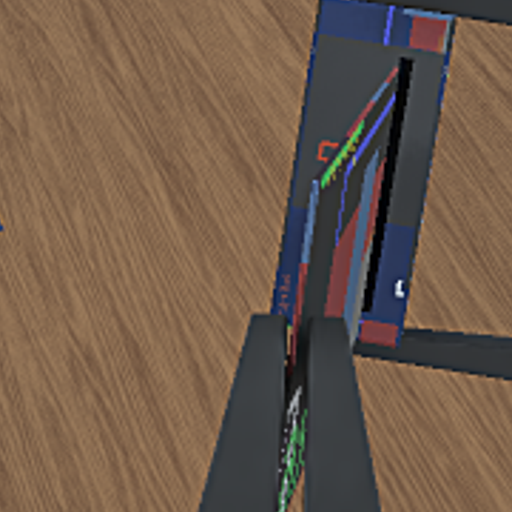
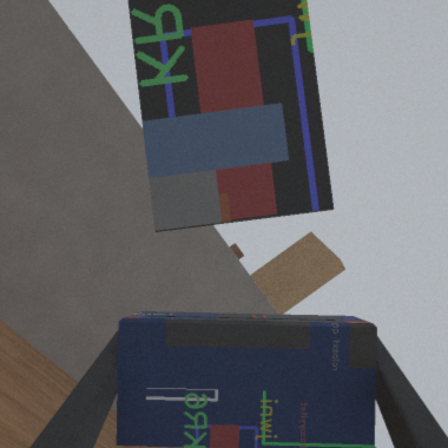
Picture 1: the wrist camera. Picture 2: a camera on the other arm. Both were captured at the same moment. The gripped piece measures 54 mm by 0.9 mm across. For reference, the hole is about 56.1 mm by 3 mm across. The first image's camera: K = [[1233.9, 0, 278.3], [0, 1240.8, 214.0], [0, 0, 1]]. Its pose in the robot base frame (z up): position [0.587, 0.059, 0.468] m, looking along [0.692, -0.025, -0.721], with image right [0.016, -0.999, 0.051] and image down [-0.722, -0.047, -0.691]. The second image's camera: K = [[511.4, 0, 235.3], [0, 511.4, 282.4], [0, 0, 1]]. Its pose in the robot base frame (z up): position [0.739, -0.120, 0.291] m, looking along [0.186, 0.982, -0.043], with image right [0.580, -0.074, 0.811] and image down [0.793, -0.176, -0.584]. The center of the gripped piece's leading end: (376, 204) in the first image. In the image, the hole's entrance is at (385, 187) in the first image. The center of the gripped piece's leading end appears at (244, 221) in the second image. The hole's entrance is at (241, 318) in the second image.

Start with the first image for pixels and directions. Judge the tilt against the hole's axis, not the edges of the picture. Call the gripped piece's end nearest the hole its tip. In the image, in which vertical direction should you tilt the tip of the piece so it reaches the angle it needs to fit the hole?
Down
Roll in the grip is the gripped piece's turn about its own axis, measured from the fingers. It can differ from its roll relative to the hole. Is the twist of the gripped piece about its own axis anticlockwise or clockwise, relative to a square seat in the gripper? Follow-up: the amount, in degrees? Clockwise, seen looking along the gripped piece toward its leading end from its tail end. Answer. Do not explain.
clockwise, 5.4°
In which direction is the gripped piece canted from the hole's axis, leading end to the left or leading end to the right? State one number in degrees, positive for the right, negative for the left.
3.7
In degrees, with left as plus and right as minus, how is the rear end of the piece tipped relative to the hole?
+3.7°
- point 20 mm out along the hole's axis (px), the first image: (379, 199)
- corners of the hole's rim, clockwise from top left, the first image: (400, 57), (413, 59), (370, 312), (357, 310)
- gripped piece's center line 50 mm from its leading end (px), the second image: (224, 58)
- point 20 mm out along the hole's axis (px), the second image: (243, 251)
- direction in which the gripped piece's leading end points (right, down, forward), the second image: [0.12, 0.99, -0.03]
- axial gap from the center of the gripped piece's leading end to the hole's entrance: 29.1 mm
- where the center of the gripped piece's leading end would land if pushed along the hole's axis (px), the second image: (242, 318)
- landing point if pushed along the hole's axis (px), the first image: (385, 186)
